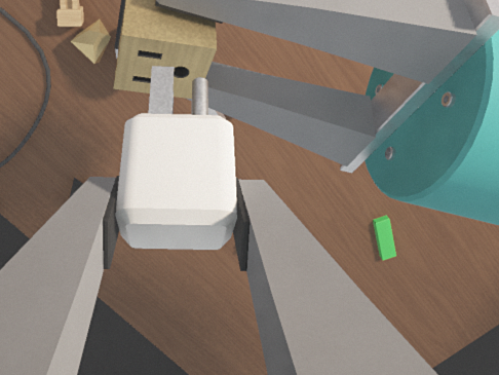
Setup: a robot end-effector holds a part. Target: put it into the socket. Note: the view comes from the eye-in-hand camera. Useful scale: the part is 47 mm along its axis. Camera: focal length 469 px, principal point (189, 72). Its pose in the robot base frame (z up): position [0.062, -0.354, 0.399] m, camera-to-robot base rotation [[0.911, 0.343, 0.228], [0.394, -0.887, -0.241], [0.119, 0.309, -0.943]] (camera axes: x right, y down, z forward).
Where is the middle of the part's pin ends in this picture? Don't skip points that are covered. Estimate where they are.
(180, 80)
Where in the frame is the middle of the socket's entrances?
(162, 69)
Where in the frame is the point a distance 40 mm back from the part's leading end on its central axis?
(176, 210)
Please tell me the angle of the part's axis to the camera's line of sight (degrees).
54°
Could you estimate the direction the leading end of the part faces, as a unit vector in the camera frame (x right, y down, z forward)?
[0.01, -0.80, 0.60]
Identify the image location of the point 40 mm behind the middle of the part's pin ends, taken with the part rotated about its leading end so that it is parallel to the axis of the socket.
(179, 207)
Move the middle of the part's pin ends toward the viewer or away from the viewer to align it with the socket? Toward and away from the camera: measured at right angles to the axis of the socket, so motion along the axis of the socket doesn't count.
Away
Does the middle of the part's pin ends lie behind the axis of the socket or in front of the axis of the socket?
In front
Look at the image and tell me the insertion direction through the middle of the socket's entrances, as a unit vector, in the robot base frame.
[-0.12, 0.53, -0.84]
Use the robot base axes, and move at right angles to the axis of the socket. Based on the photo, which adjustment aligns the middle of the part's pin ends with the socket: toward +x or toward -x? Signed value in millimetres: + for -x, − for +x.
+3
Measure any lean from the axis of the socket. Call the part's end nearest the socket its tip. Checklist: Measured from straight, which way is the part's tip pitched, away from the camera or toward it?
The tip is pitched 3° toward the camera.
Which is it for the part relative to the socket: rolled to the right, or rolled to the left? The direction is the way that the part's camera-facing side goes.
Left
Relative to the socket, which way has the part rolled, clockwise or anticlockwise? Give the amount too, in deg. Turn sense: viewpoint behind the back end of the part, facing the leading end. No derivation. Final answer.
Anticlockwise, 11°
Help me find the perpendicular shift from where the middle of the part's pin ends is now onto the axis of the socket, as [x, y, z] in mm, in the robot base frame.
[-2.8, -7.3, -4.1]
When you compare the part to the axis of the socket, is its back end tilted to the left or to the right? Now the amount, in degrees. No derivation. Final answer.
Left, 1°
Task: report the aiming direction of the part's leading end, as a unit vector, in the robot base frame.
[-0.13, 0.57, -0.81]
